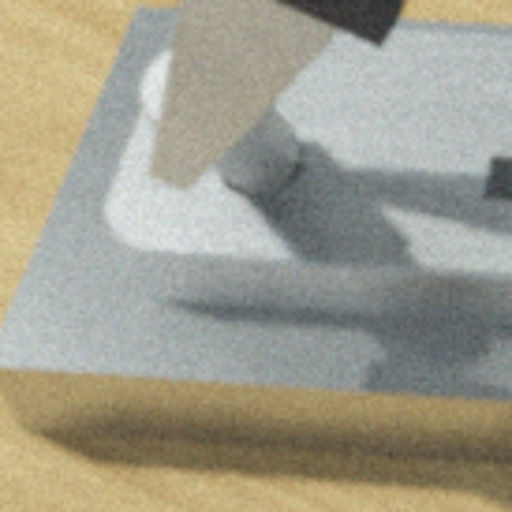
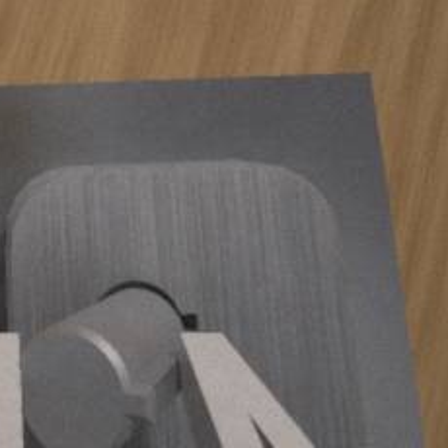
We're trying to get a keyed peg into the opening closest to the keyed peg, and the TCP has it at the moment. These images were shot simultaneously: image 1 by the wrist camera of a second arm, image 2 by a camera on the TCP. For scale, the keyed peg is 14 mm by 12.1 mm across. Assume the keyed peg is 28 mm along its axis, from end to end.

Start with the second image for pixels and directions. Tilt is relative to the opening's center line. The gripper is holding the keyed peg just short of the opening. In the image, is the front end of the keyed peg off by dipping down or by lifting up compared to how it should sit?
down
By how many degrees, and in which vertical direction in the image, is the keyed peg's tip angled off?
4° down
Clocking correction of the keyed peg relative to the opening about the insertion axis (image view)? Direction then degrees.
CCW 2 deg
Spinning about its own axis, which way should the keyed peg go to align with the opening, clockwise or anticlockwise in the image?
It should go anticlockwise.
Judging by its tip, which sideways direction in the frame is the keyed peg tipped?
Right
